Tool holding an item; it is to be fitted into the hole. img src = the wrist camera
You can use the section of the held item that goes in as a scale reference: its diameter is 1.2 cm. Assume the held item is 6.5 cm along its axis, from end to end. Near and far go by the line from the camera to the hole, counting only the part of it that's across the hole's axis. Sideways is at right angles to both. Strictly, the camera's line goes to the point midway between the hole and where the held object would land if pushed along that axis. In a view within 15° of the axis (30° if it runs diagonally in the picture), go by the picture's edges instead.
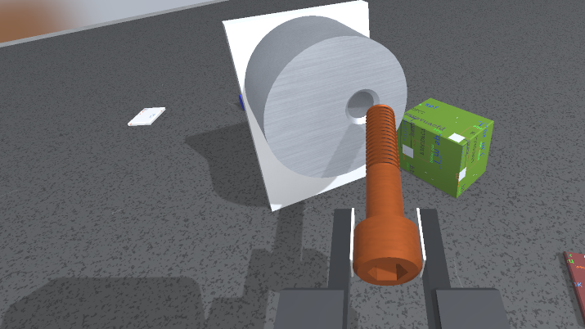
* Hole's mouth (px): [362, 106]
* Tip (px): [380, 114]
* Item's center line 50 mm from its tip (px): [385, 223]
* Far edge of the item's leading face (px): [388, 123]
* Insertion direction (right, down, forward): [-0.46, -0.44, 0.77]
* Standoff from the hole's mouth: 12.7 mm
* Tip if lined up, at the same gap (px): [377, 119]
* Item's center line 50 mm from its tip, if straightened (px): [464, 187]
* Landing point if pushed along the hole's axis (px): [365, 102]

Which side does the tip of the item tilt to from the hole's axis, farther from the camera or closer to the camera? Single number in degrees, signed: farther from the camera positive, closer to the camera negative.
10.5

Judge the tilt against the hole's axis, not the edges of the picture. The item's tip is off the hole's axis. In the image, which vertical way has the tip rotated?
Up

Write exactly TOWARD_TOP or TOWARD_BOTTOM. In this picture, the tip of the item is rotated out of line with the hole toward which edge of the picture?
TOWARD_TOP
